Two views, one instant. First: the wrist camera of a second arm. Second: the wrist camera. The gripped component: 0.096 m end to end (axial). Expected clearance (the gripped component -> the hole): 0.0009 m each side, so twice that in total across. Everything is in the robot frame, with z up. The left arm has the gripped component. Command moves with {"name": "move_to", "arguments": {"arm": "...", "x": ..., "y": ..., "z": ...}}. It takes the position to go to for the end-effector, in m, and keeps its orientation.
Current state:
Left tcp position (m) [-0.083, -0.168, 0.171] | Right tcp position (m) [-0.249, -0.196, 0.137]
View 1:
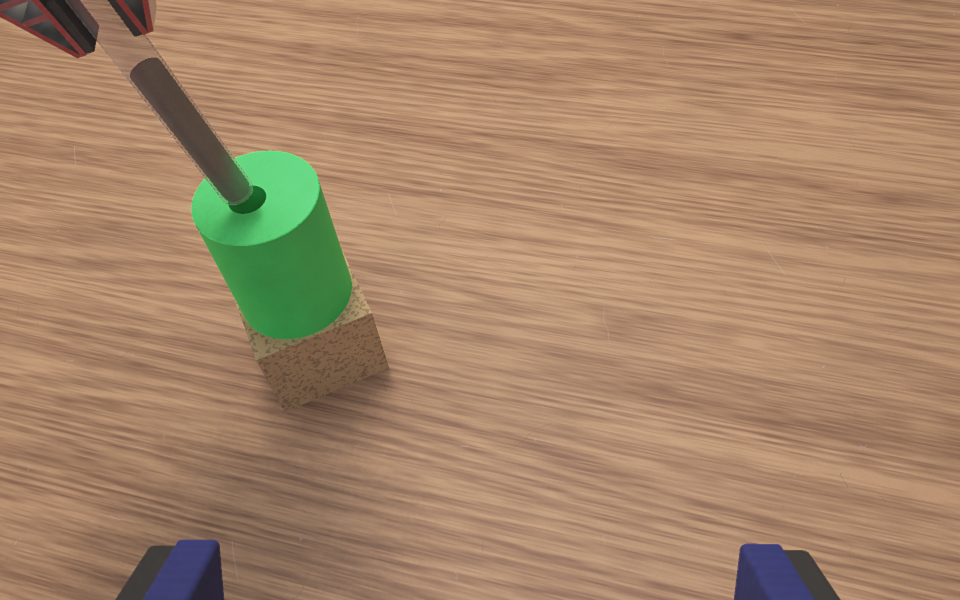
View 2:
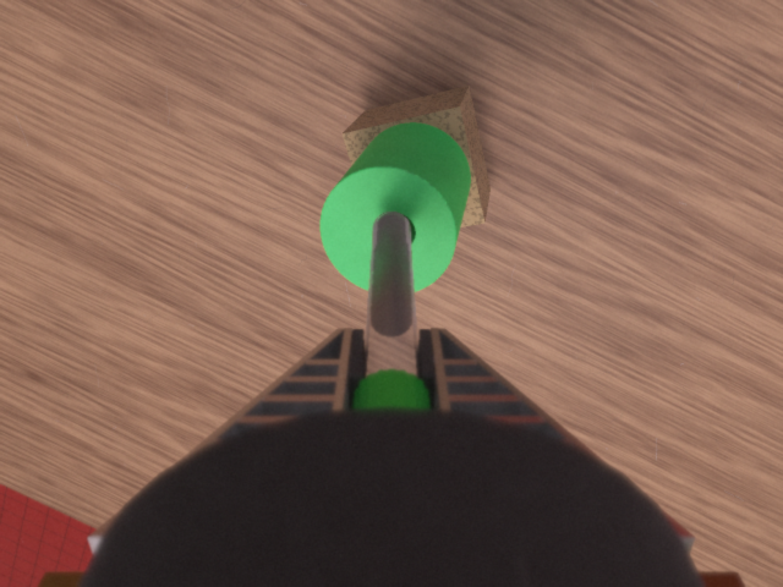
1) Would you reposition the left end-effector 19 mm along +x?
{"name": "move_to", "arguments": {"arm": "left", "x": -0.064, "y": -0.168, "z": 0.171}}

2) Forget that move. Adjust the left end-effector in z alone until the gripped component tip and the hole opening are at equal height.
{"name": "move_to", "arguments": {"arm": "left", "x": -0.083, "y": -0.168, "z": 0.163}}
